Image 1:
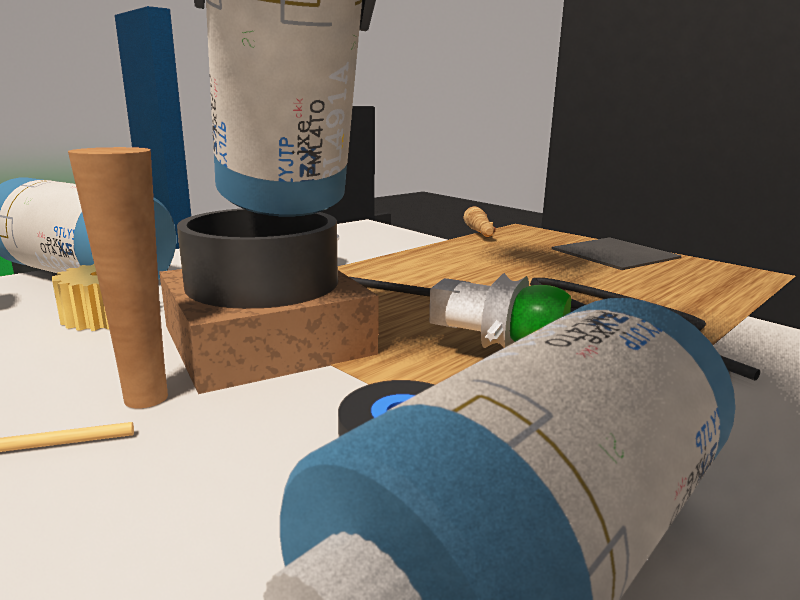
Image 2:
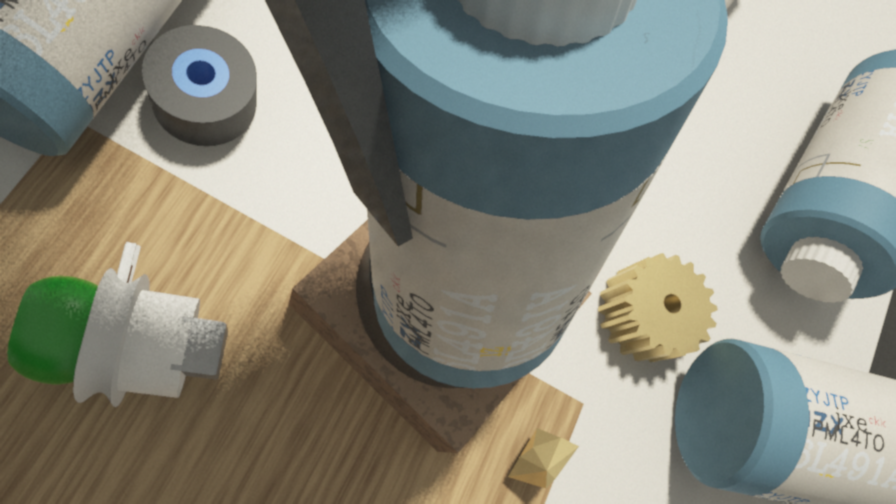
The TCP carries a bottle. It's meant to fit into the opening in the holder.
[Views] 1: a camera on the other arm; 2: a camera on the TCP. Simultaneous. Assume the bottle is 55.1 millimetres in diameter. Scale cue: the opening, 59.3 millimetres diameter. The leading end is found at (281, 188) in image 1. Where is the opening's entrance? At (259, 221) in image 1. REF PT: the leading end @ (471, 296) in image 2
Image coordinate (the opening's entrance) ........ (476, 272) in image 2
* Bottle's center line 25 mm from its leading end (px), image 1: (282, 132)
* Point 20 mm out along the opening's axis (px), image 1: (256, 174)
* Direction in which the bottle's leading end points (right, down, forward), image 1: [-0.14, 0.80, 0.58]
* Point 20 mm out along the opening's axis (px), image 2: (498, 255)
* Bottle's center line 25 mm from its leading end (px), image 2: (481, 254)
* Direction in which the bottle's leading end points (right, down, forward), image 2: [-0.06, 0.48, 0.87]
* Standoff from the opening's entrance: 13.1 mm
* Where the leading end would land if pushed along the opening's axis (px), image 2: (458, 304)
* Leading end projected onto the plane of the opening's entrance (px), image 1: (282, 218)
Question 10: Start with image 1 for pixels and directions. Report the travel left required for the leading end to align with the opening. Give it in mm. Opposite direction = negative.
10.2
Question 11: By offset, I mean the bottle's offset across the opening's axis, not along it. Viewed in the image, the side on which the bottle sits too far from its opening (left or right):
Right
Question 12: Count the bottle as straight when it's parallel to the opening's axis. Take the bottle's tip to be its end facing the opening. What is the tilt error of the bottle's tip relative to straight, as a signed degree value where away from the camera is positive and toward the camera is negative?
+17°
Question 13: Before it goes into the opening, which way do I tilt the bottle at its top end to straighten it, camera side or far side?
Far side
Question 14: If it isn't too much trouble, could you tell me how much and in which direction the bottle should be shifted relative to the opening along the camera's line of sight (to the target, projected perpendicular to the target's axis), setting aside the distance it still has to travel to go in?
6.1 mm toward the camera
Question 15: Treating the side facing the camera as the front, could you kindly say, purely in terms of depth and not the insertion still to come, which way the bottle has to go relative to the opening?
Toward the front
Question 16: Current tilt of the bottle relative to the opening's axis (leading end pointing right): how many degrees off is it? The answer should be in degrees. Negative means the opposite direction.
-3
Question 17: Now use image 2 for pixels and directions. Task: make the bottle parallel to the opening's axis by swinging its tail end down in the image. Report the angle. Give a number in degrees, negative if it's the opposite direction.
13
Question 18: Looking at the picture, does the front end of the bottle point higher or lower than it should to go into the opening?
lower
